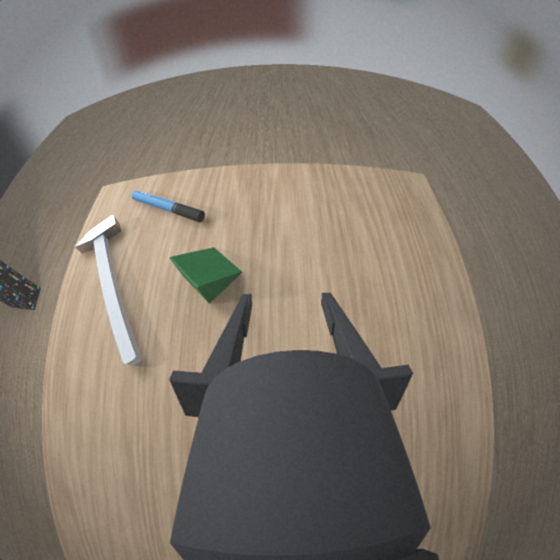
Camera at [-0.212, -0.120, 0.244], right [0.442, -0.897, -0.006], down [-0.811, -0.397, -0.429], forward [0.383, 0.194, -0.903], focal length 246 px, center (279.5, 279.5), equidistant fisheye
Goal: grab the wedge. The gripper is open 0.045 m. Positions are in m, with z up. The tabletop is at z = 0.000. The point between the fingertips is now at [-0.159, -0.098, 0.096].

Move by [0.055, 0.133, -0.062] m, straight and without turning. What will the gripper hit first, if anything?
Nothing
